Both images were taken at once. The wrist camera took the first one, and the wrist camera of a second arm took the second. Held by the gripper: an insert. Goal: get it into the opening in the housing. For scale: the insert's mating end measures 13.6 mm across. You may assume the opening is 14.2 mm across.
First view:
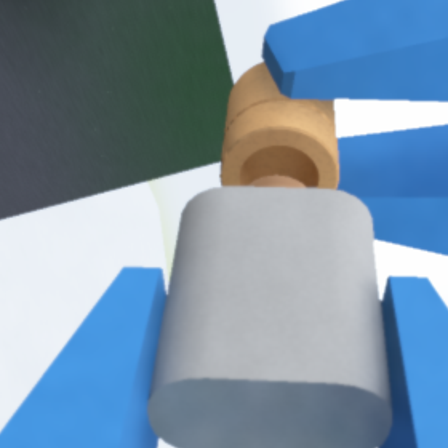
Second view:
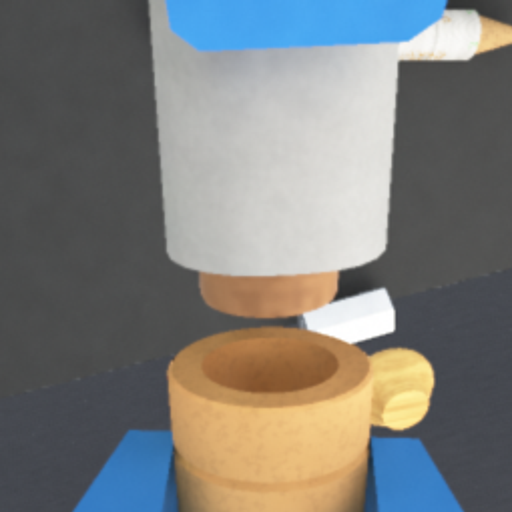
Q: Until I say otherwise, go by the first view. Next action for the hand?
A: It's lined up and straight, so push it straight in.
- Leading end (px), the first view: x=276, y=206
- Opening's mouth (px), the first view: x=278, y=179
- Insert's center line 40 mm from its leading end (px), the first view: x=269, y=402
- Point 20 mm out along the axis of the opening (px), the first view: x=276, y=257
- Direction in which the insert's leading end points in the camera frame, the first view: [0.06, -0.76, 0.65]
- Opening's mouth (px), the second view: x=269, y=363
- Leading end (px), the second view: x=268, y=294
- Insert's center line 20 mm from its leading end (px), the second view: x=266, y=73
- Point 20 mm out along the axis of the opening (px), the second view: x=268, y=162
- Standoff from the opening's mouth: 7.3 mm
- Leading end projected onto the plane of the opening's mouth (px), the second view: x=269, y=362
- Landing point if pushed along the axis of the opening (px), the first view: x=277, y=179
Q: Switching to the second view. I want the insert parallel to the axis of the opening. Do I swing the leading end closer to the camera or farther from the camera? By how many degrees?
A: 0 degrees
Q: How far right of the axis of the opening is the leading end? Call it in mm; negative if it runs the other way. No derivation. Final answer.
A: -0.1
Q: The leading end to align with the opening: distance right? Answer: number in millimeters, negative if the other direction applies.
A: 0.1
